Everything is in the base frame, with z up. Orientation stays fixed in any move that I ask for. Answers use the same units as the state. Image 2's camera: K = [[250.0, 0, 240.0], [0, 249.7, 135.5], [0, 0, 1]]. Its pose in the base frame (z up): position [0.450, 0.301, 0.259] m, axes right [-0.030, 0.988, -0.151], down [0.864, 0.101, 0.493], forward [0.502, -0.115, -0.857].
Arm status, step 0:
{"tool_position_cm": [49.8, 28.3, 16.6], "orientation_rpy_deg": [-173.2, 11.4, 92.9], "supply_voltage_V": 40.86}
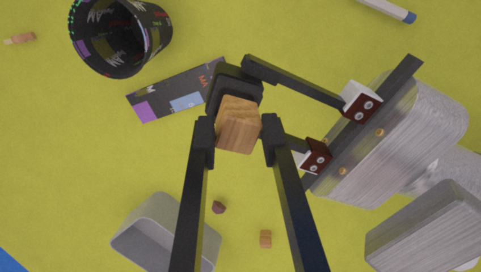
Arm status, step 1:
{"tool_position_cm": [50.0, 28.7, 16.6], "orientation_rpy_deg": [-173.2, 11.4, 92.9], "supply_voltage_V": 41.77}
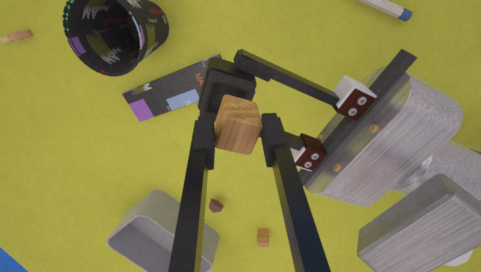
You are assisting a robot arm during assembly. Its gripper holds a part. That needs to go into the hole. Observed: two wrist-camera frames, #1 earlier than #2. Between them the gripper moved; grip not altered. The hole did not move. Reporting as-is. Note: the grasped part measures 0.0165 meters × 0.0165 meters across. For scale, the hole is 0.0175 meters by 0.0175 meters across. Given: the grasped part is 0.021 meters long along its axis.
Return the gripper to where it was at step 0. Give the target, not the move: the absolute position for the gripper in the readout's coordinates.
[49.8, 28.3, 16.6]
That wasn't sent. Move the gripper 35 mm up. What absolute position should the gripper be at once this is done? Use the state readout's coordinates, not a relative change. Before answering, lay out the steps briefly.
Now at [50.0, 28.7, 16.6]
Move by [0.0, 0.0, 3.5]
x: 50.0 + 0.0 = 50.0
y: 28.7 + 0.0 = 28.7
z: 16.6 + 3.5 = 20.1
Final answer: [50.0, 28.7, 20.1]
